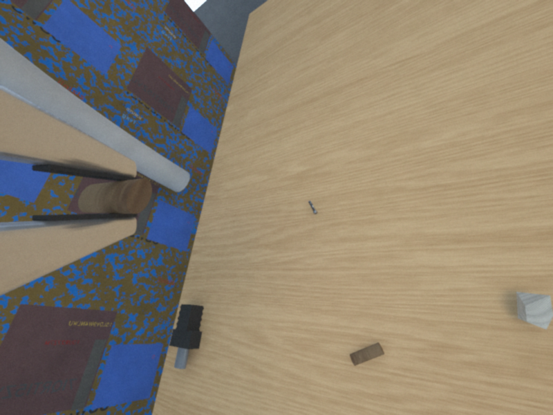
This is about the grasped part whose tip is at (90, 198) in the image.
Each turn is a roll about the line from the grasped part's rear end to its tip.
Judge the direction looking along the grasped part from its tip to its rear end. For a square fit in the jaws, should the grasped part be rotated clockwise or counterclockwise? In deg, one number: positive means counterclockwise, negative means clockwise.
-23
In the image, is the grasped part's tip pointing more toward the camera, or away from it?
Away
